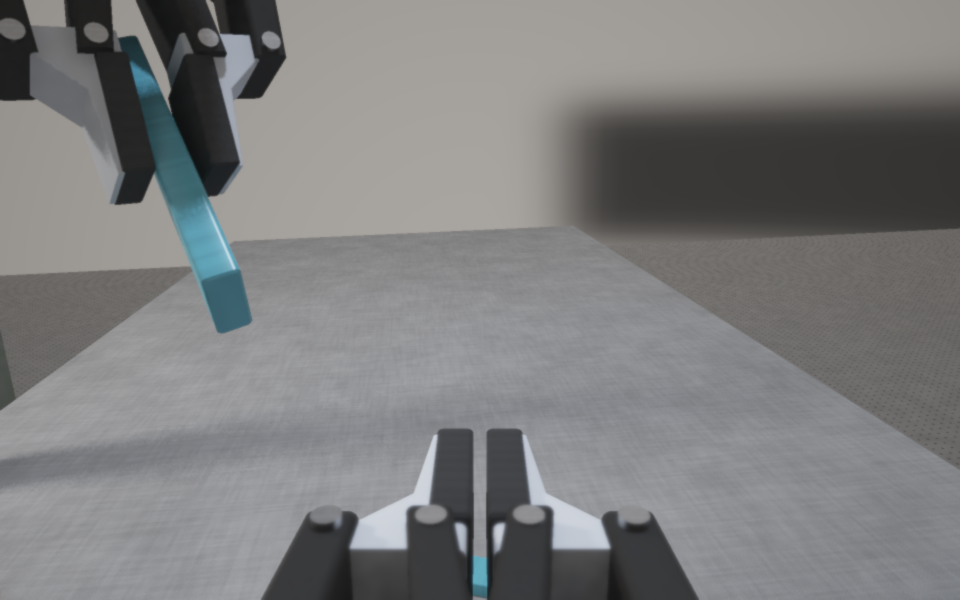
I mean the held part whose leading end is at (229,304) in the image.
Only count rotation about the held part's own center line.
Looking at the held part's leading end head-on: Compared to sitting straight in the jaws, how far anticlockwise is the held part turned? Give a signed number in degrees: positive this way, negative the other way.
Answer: 15

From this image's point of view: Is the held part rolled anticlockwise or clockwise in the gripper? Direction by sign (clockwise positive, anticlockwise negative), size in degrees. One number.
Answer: -15
